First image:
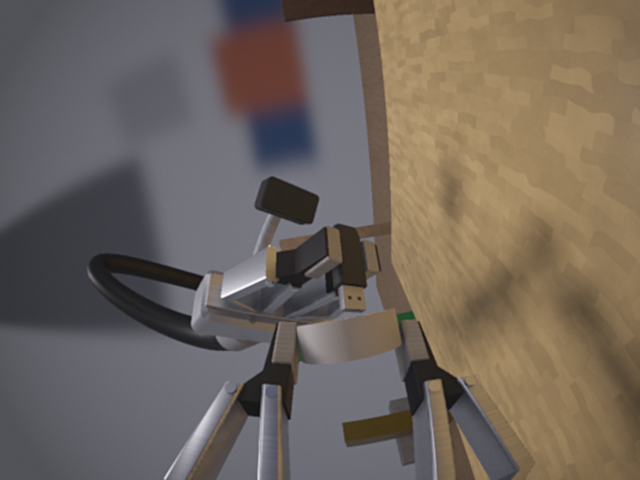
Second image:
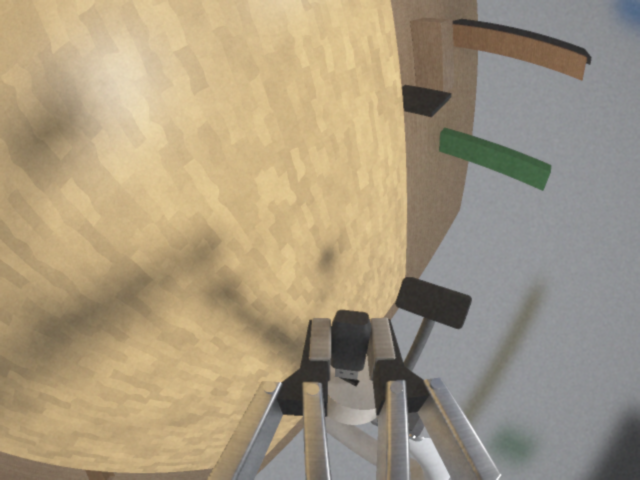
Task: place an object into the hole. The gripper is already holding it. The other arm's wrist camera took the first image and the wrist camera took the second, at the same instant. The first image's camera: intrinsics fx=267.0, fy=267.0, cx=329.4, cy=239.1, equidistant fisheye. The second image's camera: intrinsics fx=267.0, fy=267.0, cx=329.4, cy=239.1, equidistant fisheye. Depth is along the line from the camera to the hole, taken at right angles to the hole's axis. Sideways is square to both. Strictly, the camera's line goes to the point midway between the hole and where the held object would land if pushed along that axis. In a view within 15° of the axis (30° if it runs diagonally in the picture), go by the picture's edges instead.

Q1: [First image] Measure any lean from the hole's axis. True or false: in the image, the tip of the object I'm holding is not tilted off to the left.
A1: False
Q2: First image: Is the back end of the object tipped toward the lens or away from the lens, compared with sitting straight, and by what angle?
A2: Away from the lens, 16.1°
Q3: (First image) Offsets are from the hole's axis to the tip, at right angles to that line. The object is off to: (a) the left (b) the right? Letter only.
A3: b
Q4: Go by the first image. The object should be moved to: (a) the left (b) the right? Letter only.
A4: a
